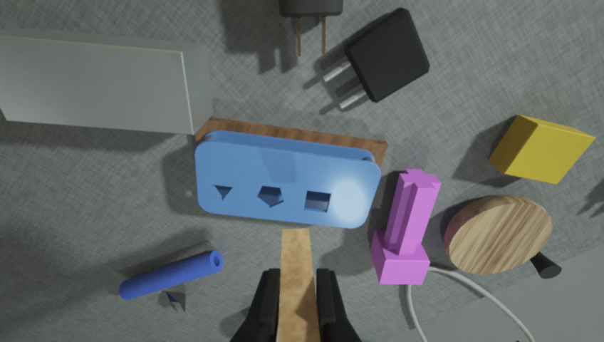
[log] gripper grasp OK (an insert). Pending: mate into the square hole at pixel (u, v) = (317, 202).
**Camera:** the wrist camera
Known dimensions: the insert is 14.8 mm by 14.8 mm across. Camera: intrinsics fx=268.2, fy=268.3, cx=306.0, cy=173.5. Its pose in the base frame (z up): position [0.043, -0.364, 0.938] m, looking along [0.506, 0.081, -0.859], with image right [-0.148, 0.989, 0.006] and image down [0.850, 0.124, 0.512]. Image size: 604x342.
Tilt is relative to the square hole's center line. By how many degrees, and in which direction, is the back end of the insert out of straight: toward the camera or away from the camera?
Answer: 4.4°, toward the camera
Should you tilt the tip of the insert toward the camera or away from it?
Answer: toward
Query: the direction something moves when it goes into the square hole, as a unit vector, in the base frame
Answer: [0.00, 0.00, -1.00]
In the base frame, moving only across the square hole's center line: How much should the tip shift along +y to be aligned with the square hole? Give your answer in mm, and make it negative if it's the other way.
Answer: 12.8
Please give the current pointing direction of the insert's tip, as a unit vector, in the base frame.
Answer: [0.08, -0.04, -1.00]
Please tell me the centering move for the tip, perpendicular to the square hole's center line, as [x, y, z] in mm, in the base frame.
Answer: [-4.0, 12.8, 0.0]
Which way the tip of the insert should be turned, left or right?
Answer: It should be turned to the right.
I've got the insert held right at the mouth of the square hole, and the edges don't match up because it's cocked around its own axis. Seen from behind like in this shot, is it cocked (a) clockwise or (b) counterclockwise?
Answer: b
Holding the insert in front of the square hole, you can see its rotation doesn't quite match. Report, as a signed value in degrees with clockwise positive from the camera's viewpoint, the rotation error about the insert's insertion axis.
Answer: -8.5 degrees
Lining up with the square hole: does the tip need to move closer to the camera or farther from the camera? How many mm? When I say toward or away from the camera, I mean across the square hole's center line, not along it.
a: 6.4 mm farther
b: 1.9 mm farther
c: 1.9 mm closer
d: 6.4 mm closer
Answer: c
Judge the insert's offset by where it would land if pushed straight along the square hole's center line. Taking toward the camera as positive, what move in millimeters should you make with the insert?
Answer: 1.9 mm
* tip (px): (295, 239)
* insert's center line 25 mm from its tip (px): (296, 273)
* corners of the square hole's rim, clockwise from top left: (307, 190), (331, 193), (326, 212), (303, 210)
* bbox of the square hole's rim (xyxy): [303, 190, 331, 212]
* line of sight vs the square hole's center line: 36.9°
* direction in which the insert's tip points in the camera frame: [-0.05, -0.44, 0.89]
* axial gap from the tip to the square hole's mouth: 32.2 mm
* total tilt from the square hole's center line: 5.2°
